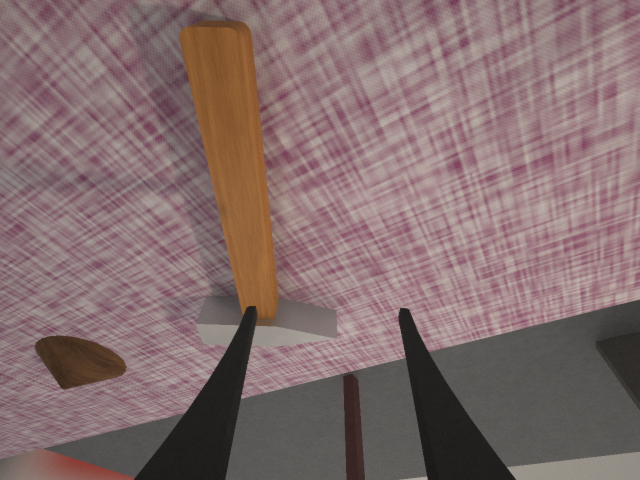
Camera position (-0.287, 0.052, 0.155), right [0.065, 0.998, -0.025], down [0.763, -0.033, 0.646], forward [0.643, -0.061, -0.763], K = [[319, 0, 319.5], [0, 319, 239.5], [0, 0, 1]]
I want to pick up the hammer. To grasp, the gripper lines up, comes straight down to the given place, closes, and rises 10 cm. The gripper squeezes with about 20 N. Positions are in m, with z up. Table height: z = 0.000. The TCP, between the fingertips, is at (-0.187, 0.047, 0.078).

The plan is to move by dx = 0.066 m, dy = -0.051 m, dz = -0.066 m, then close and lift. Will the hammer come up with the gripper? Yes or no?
Yes
